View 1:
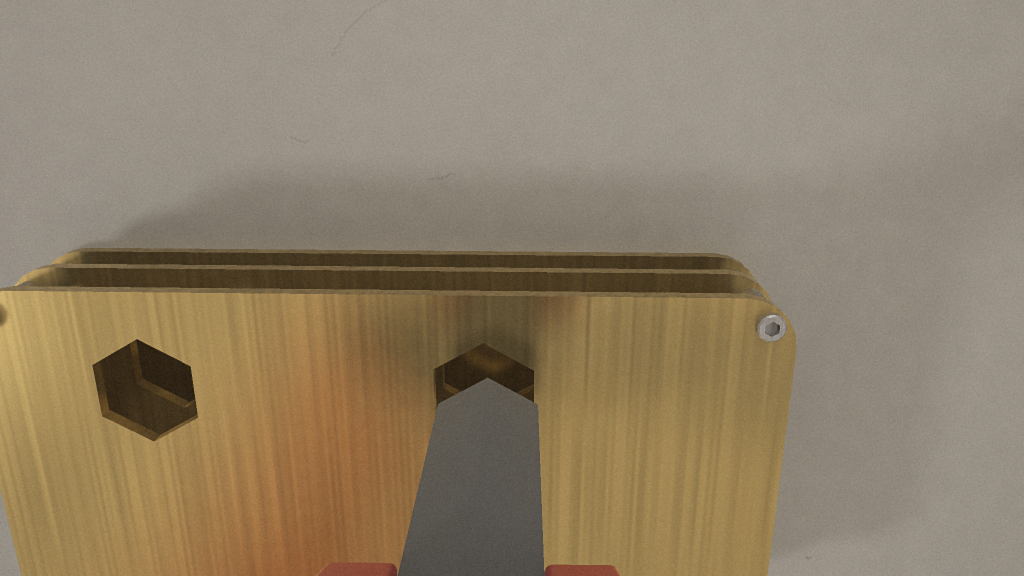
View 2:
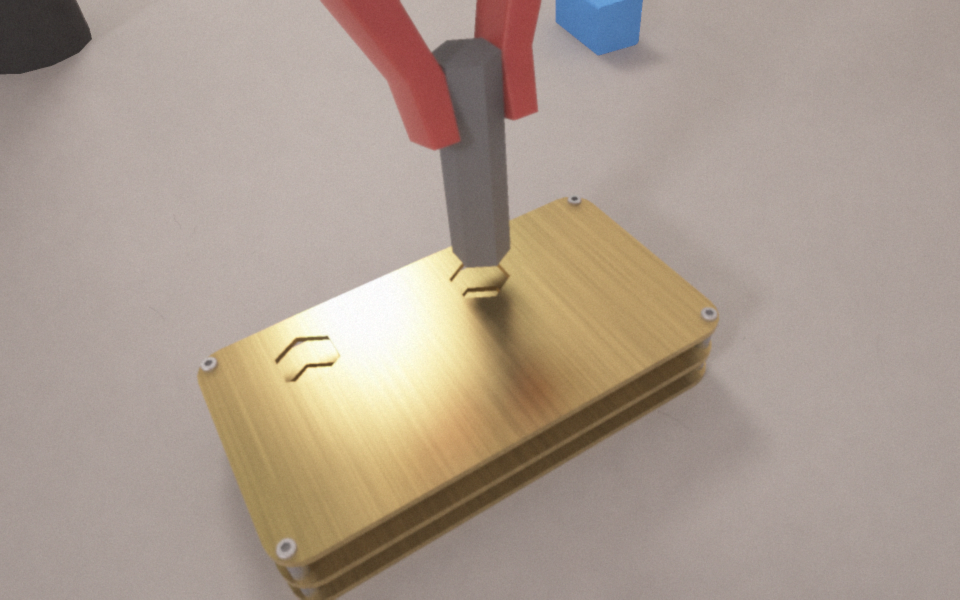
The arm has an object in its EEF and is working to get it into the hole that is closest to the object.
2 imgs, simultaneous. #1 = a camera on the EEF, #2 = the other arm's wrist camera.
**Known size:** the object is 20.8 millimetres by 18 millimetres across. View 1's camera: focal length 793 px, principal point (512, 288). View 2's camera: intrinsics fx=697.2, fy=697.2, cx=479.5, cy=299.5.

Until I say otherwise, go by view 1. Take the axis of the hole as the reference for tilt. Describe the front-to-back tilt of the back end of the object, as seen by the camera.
Leaning toward the camera

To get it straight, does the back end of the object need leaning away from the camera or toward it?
Away from the camera

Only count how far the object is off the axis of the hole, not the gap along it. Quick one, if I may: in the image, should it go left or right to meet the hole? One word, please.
left
